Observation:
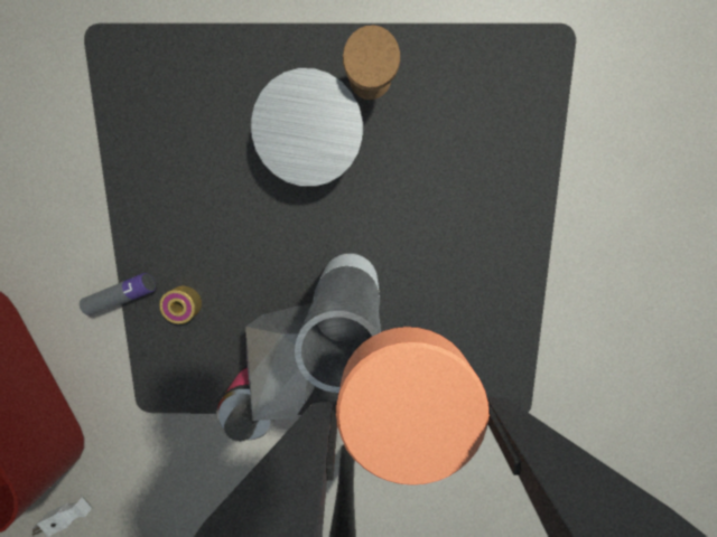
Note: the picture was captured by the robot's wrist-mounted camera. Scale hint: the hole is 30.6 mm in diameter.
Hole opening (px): (338, 352)
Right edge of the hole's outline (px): (376, 351)
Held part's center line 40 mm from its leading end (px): (410, 407)
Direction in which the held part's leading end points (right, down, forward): [0.04, -0.13, 0.99]
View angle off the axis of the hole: 26°
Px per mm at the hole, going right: 2.5
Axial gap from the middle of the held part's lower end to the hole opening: 1.3 mm
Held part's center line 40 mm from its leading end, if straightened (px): (413, 419)
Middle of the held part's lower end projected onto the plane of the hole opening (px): (399, 356)
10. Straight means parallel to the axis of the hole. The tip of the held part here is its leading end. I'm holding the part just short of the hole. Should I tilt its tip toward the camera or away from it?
Toward the camera.
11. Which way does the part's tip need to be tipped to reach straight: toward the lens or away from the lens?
Toward the lens, by 6°.
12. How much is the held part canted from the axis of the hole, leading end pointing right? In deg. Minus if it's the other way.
1
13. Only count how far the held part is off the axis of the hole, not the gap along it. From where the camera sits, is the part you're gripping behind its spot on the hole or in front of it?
Behind
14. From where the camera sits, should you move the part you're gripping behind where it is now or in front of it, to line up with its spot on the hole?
In front
